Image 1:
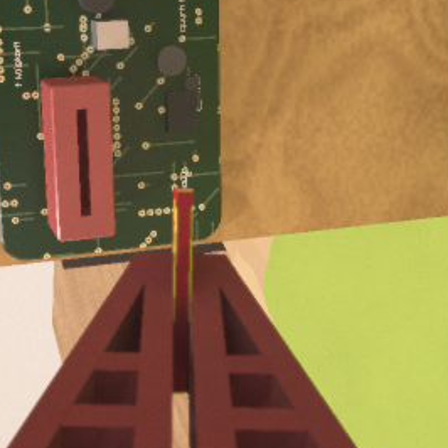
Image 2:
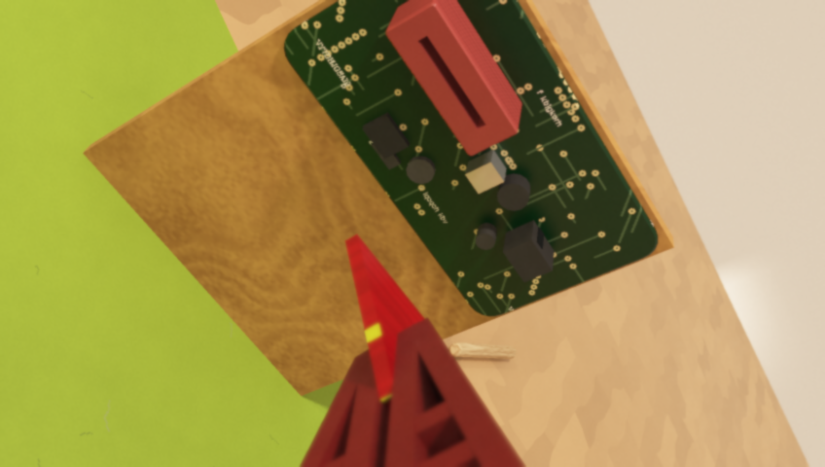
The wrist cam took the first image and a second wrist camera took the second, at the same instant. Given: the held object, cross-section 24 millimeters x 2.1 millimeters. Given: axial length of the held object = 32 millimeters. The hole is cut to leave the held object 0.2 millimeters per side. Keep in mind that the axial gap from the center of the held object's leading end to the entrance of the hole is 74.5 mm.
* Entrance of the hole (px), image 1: (84, 163)
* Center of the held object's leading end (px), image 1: (178, 267)
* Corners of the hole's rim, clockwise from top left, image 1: (76, 109), (87, 108), (91, 215), (81, 216)
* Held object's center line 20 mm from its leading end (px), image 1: (180, 281)
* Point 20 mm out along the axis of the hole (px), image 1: (103, 183)
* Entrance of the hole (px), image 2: (452, 83)
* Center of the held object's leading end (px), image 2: (391, 286)
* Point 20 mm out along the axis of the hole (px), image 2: (439, 126)
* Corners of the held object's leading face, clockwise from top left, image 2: (344, 240), (356, 233), (433, 328), (421, 334)
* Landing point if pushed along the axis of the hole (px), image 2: (454, 80)
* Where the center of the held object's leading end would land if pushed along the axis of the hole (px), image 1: (80, 166)

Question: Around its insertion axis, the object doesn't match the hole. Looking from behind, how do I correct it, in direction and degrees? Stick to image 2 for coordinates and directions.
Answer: Counter-clockwise by 5°

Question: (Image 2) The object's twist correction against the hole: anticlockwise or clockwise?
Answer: The twist correction is anticlockwise.

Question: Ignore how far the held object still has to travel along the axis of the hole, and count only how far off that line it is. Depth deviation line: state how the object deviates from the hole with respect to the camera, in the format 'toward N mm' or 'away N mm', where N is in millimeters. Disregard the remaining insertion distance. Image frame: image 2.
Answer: toward 1.0 mm

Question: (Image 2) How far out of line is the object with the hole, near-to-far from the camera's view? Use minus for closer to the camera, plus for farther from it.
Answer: -1.0 mm

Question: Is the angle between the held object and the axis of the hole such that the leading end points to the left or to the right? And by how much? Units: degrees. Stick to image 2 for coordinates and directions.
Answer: 21 degrees left

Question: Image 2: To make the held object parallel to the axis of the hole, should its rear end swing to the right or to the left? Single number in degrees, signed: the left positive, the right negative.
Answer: +21

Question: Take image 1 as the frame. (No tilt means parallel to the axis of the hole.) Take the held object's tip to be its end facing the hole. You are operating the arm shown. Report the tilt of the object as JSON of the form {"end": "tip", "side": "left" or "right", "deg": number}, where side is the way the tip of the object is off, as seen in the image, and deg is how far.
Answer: {"end": "tip", "side": "right", "deg": 16}

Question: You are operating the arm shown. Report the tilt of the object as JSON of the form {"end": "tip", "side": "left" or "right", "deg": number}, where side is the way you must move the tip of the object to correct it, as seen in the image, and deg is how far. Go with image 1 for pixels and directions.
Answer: {"end": "tip", "side": "left", "deg": 16}

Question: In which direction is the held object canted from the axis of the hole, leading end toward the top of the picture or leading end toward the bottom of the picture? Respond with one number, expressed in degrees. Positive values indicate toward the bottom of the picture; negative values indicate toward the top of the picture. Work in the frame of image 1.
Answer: +13

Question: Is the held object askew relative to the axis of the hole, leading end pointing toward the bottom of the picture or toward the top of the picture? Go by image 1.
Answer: Down
